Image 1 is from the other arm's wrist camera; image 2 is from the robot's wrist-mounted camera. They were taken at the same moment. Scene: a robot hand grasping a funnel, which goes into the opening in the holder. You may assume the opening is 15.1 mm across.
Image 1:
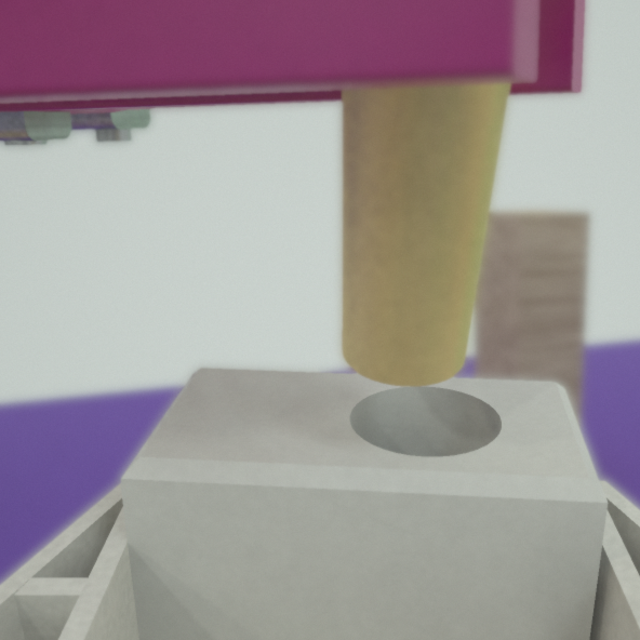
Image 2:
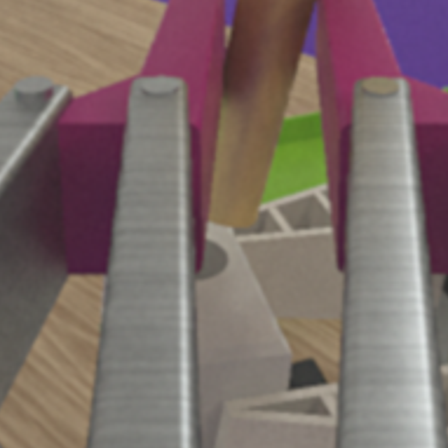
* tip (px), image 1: (403, 352)
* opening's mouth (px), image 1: (425, 418)
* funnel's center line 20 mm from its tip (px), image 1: (421, 129)
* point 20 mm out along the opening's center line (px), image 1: (432, 221)
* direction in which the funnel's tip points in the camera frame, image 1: [-0.05, 0.87, 0.49]
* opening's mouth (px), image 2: (186, 257)
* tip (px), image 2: (225, 213)
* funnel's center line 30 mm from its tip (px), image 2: (264, 51)
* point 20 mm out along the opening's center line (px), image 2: (196, 153)
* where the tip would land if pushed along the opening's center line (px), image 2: (220, 261)
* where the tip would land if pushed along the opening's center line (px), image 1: (400, 446)
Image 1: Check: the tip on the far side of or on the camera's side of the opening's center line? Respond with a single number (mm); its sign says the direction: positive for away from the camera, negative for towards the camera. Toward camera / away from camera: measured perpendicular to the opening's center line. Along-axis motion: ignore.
-5.8
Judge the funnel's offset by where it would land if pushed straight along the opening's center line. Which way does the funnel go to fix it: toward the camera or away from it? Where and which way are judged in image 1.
Away from the camera, 5.8 mm.
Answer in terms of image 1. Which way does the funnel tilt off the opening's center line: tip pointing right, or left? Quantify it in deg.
left, 2.8 degrees
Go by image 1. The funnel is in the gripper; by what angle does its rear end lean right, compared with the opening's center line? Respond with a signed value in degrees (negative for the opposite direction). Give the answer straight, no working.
2.8
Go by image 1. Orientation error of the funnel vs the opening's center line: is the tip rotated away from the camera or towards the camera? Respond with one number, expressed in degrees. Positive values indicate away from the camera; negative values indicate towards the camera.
8.4
